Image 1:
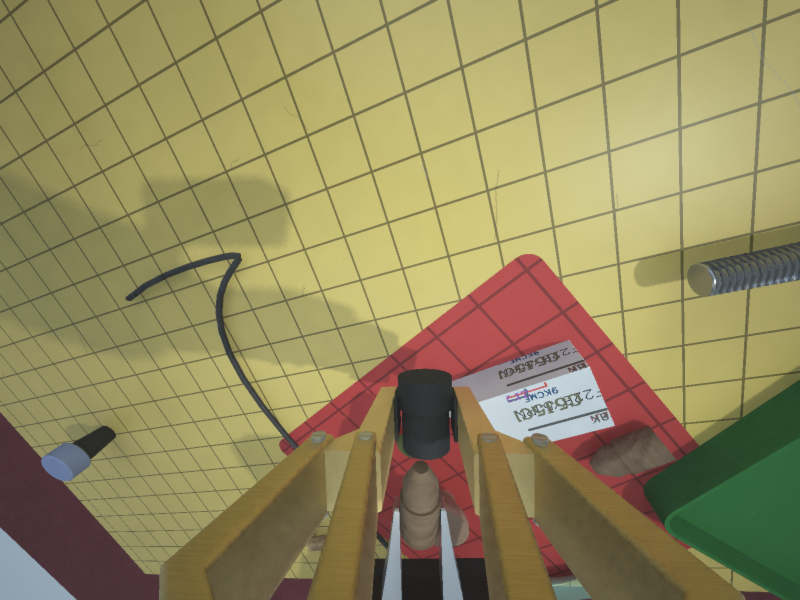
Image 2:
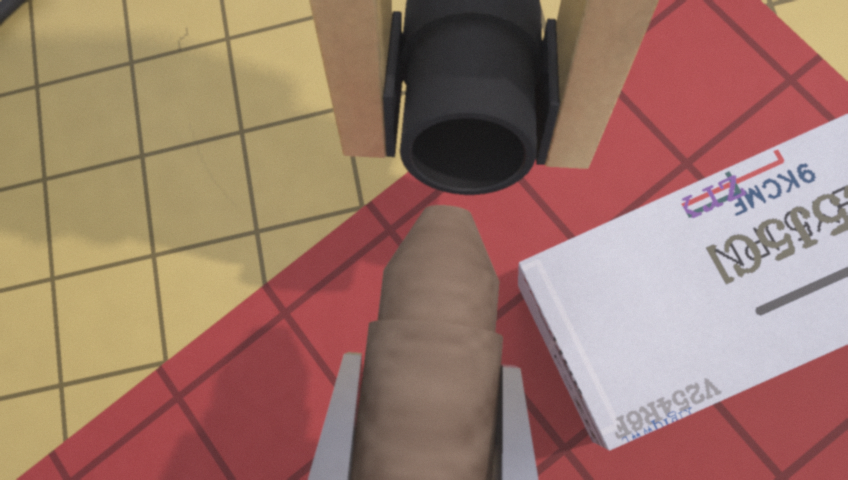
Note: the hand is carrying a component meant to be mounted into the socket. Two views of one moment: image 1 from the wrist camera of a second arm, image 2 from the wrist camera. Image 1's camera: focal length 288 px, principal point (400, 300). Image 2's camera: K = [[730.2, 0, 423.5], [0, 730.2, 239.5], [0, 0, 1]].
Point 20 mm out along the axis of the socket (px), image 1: (427, 489)
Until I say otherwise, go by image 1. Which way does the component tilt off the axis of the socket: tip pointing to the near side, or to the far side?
Near side
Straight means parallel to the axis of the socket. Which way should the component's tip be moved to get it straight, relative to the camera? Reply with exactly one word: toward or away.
away
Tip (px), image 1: (420, 466)
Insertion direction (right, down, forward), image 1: [-0.03, -1.00, -0.02]
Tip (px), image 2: (447, 212)
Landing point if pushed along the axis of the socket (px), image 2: (450, 160)
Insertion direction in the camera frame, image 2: [0.06, -0.85, 0.52]
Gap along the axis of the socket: 10 mm
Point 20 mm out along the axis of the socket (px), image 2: (463, 265)
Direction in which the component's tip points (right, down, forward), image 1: [0.00, -0.95, -0.32]
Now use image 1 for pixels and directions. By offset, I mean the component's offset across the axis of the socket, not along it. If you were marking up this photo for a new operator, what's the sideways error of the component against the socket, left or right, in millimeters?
Left, 3 mm
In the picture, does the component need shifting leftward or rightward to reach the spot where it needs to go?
It needs shifting rightward.
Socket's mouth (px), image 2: (467, 157)
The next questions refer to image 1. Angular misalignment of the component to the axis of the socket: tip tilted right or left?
Right
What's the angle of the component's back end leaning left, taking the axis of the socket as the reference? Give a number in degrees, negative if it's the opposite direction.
2
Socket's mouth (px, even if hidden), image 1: (426, 446)
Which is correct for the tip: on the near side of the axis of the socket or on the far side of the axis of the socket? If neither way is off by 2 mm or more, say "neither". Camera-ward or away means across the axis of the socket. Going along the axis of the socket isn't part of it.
neither
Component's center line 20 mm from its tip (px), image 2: (434, 341)
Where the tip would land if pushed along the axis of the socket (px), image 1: (420, 445)
